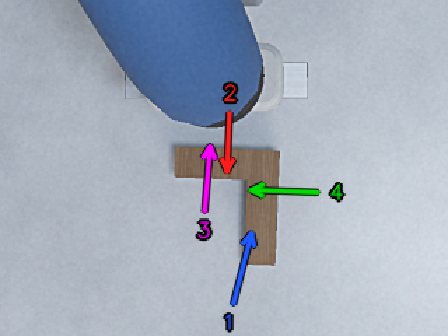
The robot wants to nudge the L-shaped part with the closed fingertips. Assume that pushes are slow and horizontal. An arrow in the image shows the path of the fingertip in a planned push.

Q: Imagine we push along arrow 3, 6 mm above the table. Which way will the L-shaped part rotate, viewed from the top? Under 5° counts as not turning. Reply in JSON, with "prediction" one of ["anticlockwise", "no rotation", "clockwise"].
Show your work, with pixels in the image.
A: The push goes from (204, 211) to (210, 146).
In the image, it goes mostly up.
The center of mass is at (243, 189).
The push's line passes left of the center of mass.
Pushing up, left of the center of mass, turns it clockwise.
Answer: {"prediction": "clockwise"}
